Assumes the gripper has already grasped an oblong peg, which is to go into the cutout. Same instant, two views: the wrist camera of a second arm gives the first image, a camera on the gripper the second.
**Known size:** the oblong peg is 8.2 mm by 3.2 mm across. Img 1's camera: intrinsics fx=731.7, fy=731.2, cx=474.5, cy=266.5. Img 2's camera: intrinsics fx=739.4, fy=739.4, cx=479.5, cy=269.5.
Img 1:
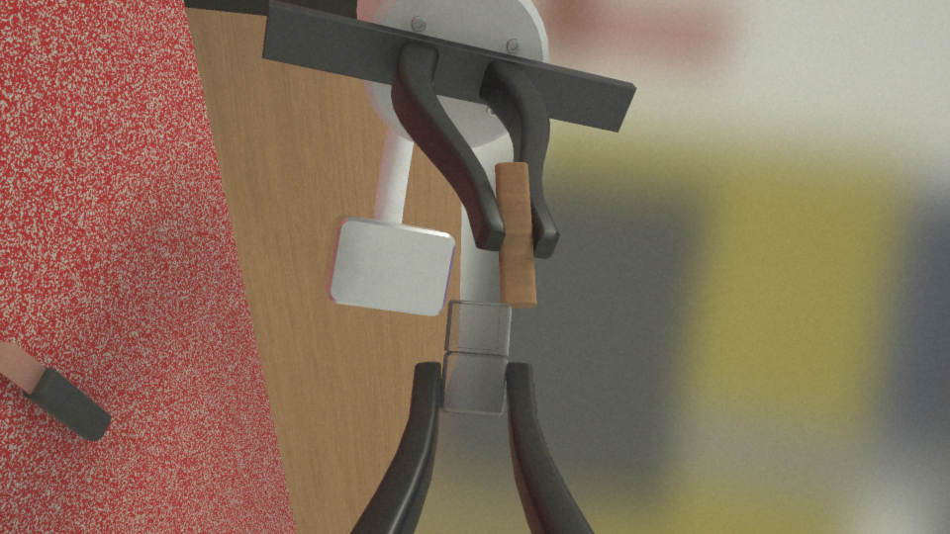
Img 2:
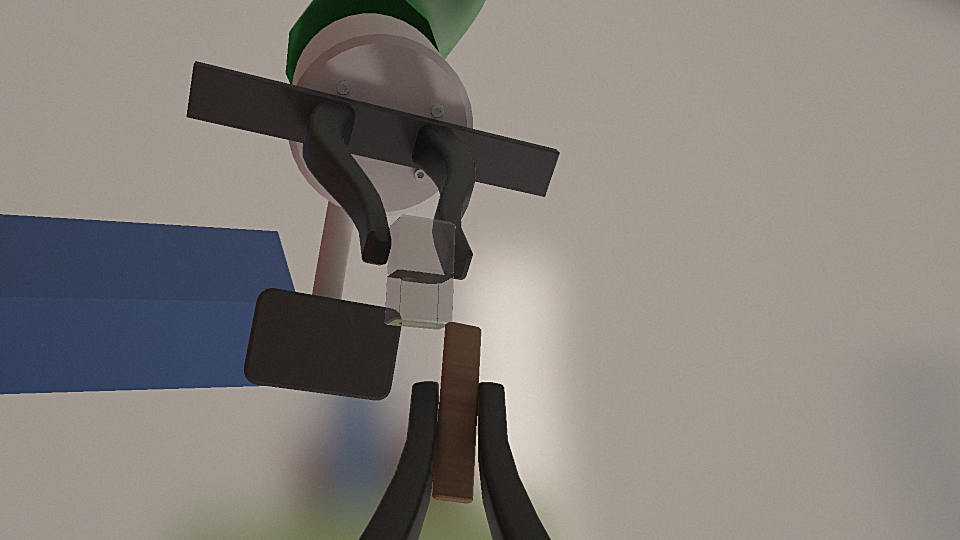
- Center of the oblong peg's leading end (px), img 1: (518, 306)
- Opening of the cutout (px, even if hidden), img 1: (480, 303)
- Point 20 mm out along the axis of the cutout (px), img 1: (488, 215)
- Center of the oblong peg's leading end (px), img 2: (463, 326)
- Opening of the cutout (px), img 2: (418, 324)
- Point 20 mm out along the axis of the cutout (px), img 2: (414, 416)
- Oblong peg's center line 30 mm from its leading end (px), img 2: (454, 463)
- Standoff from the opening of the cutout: 0.7 mm
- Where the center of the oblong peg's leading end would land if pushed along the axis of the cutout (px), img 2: (463, 323)
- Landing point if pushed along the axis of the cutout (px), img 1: (518, 309)
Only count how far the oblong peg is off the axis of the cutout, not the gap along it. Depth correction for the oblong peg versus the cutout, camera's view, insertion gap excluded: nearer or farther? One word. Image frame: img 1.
nearer
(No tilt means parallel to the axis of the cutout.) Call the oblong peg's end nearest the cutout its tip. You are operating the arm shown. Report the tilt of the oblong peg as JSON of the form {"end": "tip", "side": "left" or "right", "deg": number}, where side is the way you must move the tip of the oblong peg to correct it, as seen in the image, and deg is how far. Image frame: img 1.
{"end": "tip", "side": "left", "deg": 7}
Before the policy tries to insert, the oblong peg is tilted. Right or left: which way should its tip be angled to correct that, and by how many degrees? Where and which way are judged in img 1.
Left, 7 degrees
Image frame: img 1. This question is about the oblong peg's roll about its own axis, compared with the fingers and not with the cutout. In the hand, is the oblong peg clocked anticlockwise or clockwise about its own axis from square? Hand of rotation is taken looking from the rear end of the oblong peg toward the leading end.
Clockwise
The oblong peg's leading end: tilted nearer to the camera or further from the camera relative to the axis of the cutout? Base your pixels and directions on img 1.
Nearer
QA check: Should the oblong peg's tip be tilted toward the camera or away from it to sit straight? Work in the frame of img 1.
The tip should be tilted 14° away from the camera.
